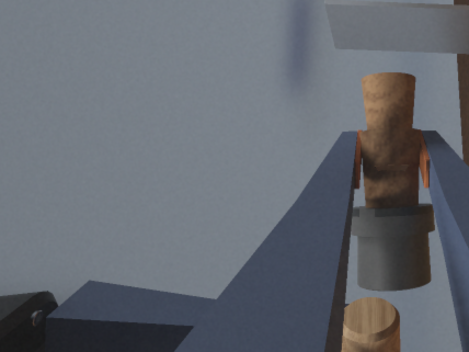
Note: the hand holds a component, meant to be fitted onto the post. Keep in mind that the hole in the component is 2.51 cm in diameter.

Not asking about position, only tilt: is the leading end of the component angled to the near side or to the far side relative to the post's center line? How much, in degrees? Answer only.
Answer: Near side, 19°
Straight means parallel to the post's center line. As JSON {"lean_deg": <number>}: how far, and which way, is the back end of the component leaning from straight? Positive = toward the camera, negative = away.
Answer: {"lean_deg": -19}
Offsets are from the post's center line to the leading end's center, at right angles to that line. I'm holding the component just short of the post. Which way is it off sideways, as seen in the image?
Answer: Right.
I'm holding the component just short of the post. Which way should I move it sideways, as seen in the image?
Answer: Left.
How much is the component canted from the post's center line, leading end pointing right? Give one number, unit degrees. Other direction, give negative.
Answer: 1
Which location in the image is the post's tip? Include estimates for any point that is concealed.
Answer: [369, 314]
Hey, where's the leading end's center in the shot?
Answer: [394, 281]
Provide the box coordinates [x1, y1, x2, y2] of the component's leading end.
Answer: [357, 273, 431, 291]
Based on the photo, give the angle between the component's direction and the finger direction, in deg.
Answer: 120°
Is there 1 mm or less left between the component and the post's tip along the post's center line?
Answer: No
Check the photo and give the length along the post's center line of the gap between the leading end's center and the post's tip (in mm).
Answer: 11.5 mm
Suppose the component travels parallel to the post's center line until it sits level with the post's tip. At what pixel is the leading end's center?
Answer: [394, 311]
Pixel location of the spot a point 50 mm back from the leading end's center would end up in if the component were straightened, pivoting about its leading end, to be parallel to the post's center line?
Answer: [393, 154]
